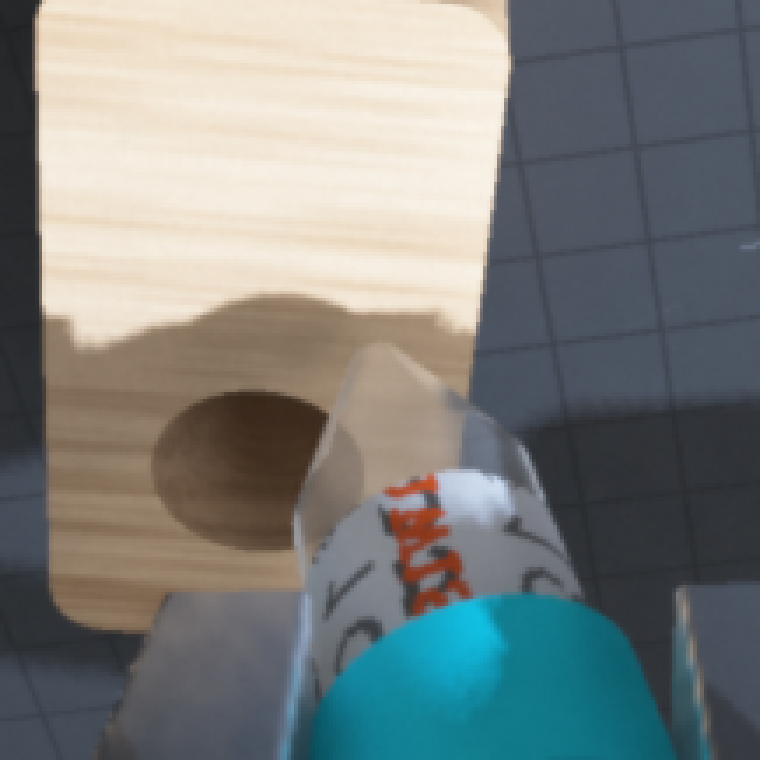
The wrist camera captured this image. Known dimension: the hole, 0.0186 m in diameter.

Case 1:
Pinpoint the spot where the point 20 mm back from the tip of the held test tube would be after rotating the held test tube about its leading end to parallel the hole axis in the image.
(359, 566)
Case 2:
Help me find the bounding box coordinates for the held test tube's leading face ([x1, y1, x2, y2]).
[348, 342, 402, 386]
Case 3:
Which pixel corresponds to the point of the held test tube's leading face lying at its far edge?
(373, 386)
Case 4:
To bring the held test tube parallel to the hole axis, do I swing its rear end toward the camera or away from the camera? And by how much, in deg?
3° away
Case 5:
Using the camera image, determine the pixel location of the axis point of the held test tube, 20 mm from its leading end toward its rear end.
(429, 556)
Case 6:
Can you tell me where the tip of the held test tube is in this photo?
(375, 364)
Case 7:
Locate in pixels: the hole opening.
(258, 473)
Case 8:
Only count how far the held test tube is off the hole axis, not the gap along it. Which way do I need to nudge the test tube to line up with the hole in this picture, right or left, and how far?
Left, 9 mm
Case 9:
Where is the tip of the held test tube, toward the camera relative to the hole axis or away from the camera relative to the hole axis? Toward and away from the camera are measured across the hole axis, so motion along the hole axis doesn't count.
toward
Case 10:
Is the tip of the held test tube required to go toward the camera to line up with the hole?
no
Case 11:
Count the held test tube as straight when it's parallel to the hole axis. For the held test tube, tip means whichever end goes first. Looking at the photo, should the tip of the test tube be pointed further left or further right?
It should be pointed further right.
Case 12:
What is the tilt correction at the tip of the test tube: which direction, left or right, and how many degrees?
Right, 13°
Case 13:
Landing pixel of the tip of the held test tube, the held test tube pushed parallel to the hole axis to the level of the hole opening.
(378, 329)
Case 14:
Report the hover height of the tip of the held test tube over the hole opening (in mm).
4
